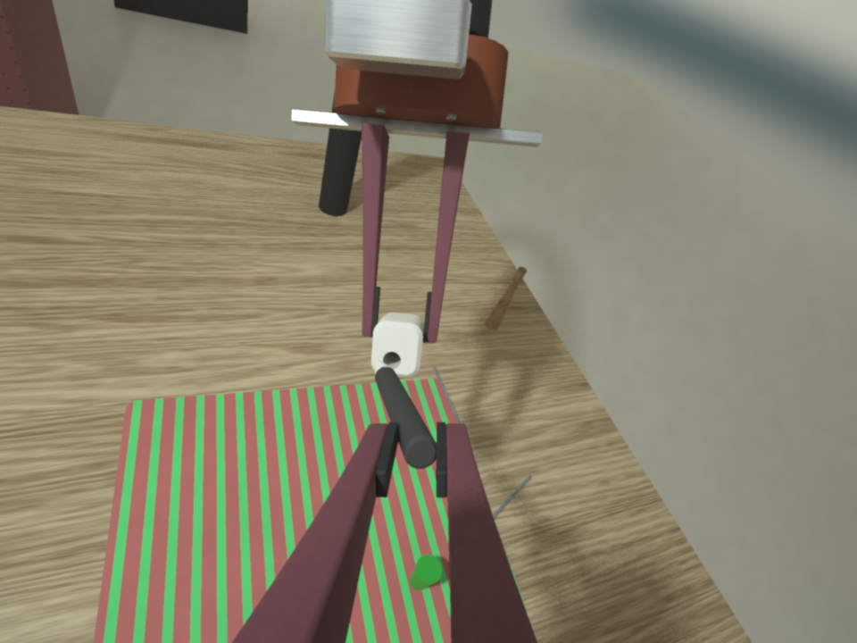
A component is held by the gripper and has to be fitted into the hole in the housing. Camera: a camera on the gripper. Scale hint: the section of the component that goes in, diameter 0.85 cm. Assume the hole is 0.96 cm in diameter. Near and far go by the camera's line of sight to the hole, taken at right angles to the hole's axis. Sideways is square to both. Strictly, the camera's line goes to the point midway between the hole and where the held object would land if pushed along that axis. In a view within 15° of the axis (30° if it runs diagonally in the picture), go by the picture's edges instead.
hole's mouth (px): [391, 360]
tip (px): [378, 361]
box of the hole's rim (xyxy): [382, 351, 400, 369]
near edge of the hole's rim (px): [395, 352]
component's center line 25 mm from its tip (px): [384, 374]
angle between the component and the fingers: 13 deg
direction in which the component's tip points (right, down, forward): [-0.21, -0.13, 0.97]
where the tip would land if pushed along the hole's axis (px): [384, 347]
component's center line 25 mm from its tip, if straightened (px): [370, 376]

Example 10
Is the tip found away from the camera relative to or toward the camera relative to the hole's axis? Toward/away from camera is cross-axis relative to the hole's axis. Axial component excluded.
toward

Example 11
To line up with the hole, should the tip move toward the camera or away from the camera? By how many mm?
5.1 mm away

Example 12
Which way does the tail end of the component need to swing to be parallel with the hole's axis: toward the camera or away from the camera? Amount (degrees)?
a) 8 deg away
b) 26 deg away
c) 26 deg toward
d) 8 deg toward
a

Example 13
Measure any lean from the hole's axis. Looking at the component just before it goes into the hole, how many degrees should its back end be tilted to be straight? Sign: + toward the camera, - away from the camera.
-8°

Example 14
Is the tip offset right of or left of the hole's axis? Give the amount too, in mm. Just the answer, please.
6.1 mm left
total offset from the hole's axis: 8.0 mm
